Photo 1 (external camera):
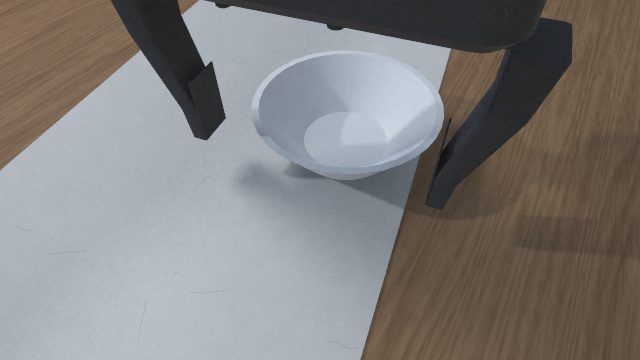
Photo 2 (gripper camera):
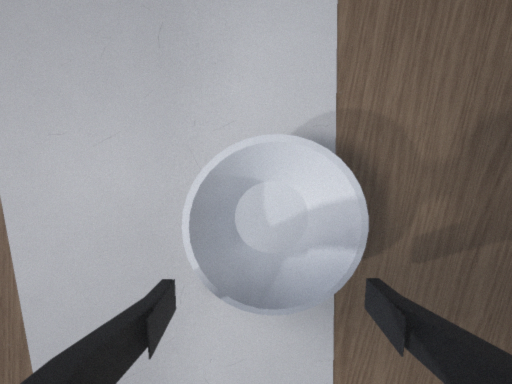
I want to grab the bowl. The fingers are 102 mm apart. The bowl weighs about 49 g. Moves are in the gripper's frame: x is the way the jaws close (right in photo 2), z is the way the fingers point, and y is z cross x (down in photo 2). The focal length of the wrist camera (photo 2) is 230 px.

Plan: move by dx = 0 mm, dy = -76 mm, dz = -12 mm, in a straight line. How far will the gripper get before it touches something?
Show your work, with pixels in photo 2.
Path of the gripper's tip: (271, 293) to (274, 149)
Height above the table: 24 mm to 36 mm
Nothing is in the way.
Answer: All the way

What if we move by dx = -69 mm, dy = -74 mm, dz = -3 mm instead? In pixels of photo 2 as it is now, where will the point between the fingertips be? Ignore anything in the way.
(128, 154)

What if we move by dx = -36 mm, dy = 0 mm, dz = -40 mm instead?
(182, 357)

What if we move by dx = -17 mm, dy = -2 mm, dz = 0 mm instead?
(239, 291)

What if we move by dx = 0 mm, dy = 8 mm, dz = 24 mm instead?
(267, 283)
